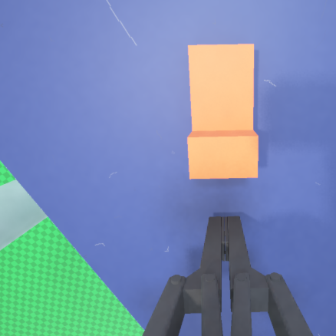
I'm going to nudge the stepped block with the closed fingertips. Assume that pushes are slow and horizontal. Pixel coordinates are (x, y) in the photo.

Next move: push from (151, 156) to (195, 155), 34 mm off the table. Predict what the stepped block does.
It slides, and turns counterclockwise by about 15° (seen from above).
